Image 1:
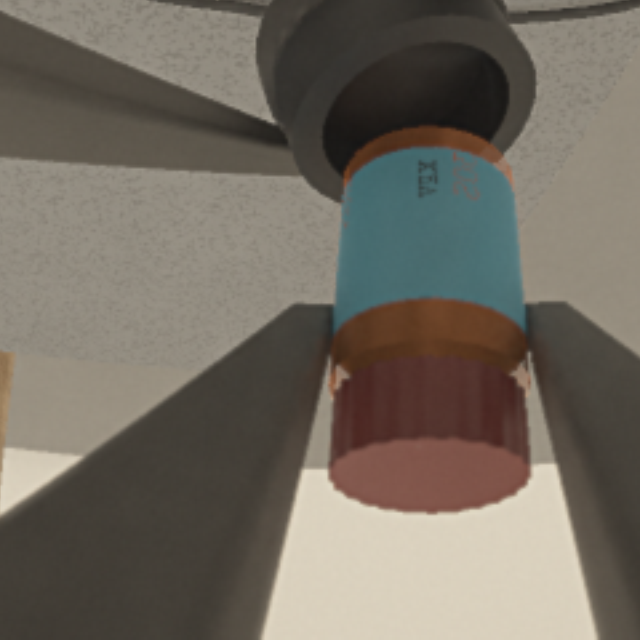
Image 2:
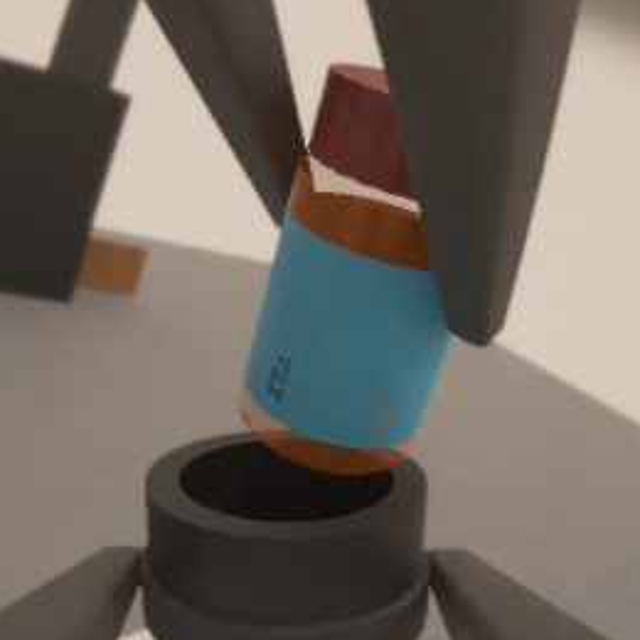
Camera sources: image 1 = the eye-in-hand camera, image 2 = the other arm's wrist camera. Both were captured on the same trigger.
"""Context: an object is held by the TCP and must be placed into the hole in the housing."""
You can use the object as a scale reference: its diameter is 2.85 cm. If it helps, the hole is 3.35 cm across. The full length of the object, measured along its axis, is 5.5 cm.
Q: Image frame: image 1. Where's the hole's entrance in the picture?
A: (418, 120)

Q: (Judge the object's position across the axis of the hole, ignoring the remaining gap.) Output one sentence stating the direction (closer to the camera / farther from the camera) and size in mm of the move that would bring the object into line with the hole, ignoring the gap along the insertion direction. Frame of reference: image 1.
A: Move it 7 mm closer to the camera.

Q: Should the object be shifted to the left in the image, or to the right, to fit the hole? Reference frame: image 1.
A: It should be shifted to the right.

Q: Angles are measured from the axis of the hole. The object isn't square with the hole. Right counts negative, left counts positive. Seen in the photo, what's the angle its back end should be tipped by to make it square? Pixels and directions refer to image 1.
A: -18°

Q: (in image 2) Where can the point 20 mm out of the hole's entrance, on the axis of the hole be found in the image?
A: (287, 351)

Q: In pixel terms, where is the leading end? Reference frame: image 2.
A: (322, 428)

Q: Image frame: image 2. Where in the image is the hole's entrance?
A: (286, 476)

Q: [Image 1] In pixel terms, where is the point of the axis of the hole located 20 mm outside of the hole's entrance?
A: (460, 206)

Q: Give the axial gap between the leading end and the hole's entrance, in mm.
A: 6

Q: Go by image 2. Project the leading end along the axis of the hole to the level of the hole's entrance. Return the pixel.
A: (322, 463)

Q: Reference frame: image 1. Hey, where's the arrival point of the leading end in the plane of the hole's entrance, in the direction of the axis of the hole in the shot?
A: (417, 153)

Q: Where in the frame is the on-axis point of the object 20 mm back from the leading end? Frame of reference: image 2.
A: (357, 317)

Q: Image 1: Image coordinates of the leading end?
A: (428, 177)

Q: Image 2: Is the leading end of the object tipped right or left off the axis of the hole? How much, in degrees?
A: 14 deg left

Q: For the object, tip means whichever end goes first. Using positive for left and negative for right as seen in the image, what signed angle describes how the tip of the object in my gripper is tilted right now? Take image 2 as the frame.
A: 14°
